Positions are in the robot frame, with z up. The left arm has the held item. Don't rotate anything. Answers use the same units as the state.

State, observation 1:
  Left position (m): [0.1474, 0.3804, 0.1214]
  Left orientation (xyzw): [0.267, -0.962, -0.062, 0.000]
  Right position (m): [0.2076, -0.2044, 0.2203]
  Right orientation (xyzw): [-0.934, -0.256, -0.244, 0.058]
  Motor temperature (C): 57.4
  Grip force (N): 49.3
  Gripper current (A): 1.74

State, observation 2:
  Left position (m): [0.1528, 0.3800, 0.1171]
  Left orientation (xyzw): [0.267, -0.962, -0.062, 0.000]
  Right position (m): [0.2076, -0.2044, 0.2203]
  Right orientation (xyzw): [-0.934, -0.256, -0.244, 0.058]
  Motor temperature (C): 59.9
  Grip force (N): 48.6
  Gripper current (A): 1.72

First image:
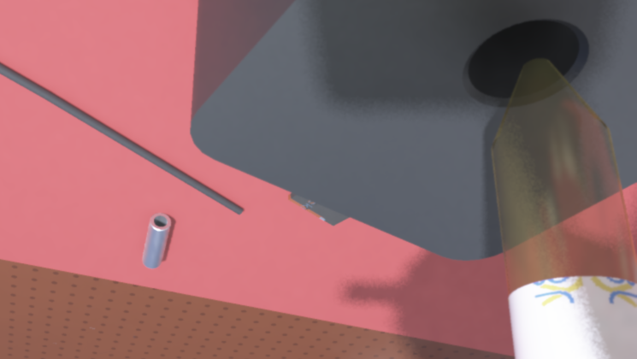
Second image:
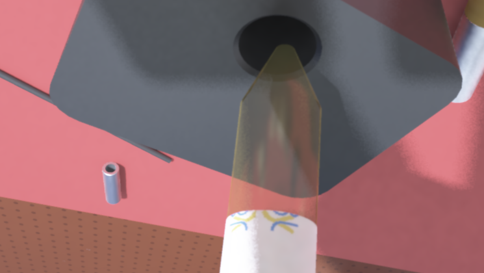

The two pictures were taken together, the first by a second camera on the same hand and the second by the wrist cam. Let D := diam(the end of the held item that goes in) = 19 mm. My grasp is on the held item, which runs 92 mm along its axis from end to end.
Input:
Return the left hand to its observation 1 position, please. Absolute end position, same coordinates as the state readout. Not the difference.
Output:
[0.1474, 0.3804, 0.1214]
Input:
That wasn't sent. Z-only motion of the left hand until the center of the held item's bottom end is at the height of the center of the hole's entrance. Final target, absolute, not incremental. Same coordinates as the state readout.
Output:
[0.1528, 0.3800, 0.1165]
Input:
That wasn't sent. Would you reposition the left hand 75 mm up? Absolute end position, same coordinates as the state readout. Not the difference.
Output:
[0.1528, 0.3800, 0.1921]
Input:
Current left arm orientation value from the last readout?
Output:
[0.267, -0.962, -0.062, 0.000]
